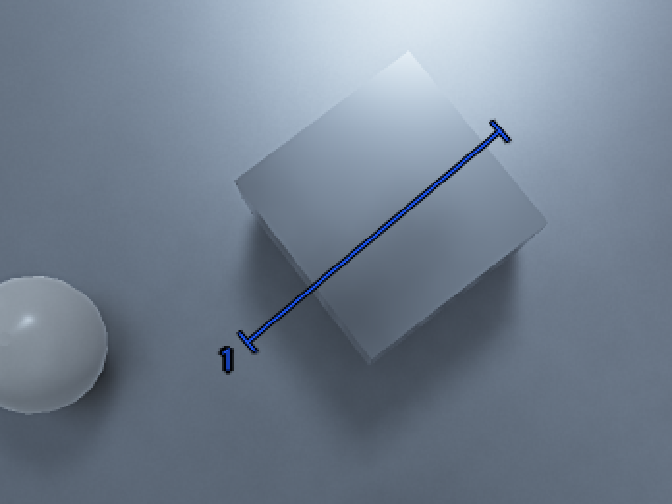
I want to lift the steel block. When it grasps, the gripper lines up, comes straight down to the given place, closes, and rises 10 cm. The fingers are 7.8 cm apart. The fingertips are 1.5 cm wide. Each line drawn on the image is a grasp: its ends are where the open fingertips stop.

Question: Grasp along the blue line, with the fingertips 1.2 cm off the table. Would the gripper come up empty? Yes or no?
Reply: No
